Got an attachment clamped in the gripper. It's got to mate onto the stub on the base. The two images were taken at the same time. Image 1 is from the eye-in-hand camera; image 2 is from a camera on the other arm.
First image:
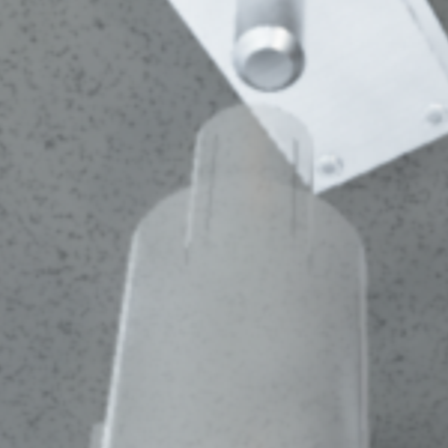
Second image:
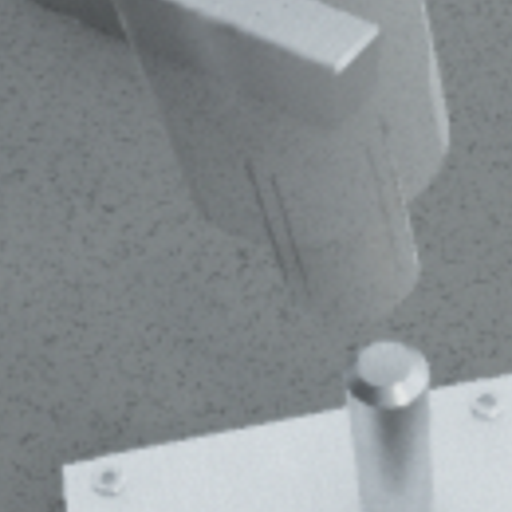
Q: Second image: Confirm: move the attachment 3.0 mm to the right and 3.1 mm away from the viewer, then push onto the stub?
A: Not yet. That move goes the wrong way. Swing the attachment's rear end 6° to the right and 4° toward the viewer, pivoting on its leading end. Shift the attachment 3.0 mm to the right and 3.1 mm toward the viewer. Then push it straight on.

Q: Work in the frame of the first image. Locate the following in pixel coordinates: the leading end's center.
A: (255, 147)

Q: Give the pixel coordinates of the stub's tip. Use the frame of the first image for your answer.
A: (268, 68)

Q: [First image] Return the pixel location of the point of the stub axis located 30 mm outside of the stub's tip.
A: (263, 191)

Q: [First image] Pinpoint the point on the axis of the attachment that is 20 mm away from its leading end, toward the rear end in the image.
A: (249, 249)

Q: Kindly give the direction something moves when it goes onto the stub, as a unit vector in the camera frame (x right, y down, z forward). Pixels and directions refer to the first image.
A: [0.00, -0.73, 0.68]

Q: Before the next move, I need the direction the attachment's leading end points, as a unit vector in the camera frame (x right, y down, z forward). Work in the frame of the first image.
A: [0.02, -0.81, 0.59]

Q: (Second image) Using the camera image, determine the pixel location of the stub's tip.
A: (384, 364)

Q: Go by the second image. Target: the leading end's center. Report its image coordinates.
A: (352, 277)

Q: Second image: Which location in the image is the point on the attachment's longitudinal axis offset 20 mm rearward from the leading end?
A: (319, 162)

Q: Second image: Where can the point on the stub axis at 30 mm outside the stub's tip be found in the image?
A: (368, 211)

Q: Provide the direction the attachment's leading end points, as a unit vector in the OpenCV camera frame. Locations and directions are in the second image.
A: [0.31, 0.64, 0.71]

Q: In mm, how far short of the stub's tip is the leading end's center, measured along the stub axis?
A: 14.7 mm

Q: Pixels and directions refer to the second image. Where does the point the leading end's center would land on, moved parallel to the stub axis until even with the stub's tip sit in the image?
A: (361, 348)

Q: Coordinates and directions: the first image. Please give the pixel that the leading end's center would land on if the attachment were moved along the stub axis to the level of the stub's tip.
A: (258, 90)

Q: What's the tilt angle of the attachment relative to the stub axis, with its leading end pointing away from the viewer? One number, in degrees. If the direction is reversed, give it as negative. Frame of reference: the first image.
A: -7

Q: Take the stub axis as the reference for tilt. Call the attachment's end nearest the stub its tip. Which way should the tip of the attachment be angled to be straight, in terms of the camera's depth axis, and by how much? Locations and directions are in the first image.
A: Away from the camera, 7°
